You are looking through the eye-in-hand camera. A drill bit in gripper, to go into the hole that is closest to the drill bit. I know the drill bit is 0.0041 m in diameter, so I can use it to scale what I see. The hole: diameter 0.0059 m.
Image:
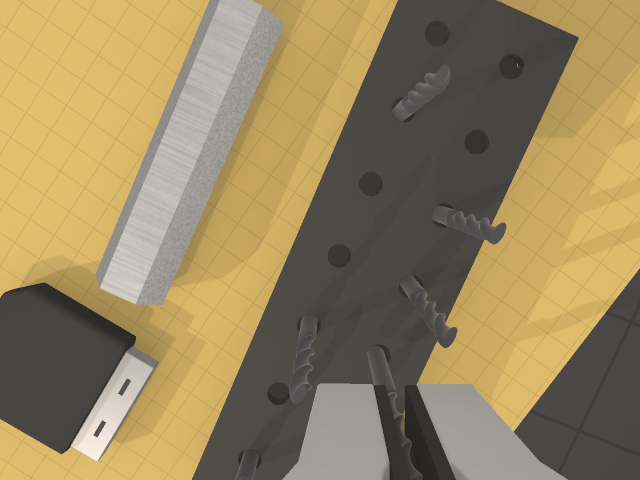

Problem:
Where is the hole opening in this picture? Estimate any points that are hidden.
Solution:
[379, 355]

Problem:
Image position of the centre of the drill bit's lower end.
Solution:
[375, 353]

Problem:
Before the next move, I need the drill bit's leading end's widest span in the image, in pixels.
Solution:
13

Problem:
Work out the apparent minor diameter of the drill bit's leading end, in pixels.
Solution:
13

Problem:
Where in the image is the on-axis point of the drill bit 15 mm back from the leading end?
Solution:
[381, 374]

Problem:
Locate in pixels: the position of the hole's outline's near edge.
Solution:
[376, 345]

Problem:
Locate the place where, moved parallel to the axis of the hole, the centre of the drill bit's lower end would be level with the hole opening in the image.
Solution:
[374, 347]

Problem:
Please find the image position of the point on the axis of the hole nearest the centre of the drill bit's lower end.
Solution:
[380, 362]

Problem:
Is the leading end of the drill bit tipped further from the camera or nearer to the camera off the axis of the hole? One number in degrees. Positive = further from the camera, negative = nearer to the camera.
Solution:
0

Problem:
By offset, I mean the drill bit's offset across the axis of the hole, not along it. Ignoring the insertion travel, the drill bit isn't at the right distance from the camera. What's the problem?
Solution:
It's too close to the camera.

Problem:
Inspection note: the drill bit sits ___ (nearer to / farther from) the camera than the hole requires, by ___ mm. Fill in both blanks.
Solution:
Nearer to, 2 mm

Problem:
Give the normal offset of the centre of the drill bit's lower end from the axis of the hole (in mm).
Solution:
2
